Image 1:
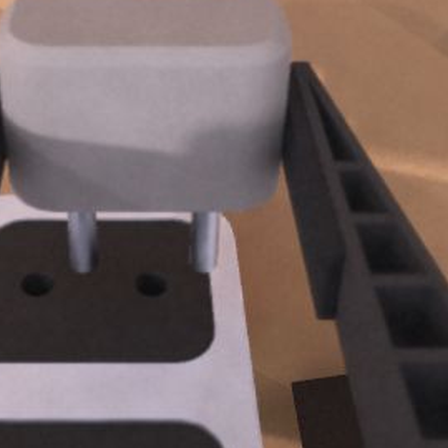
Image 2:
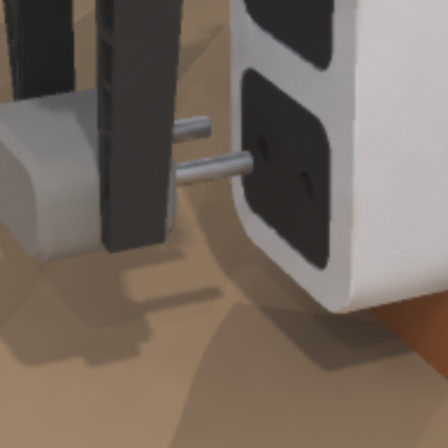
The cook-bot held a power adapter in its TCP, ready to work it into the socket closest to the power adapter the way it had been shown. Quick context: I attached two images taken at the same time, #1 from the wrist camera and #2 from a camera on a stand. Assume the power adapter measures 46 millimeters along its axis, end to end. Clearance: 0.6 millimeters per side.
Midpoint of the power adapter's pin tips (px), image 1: (143, 264)
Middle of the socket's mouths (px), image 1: (94, 283)
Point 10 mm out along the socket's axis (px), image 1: (92, 238)
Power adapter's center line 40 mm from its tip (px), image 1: (143, 50)
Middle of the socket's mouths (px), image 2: (283, 167)
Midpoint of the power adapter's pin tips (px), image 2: (229, 143)
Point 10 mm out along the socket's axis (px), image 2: (236, 176)
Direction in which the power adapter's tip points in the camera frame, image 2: [0.92, -0.16, 0.35]
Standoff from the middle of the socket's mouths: 8 mm
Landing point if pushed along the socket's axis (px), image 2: (264, 136)
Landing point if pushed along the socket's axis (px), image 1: (143, 298)
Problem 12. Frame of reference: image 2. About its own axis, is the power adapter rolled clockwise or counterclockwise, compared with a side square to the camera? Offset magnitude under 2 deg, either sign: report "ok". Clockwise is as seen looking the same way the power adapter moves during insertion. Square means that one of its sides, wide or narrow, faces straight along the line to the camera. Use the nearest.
Clockwise
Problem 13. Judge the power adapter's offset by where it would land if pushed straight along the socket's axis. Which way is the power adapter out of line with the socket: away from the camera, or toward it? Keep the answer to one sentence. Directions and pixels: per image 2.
It is out of line away from the camera.
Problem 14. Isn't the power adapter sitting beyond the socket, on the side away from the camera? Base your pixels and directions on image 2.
Yes
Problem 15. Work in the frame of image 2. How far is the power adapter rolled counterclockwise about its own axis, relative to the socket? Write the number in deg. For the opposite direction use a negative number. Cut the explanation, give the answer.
-0.1
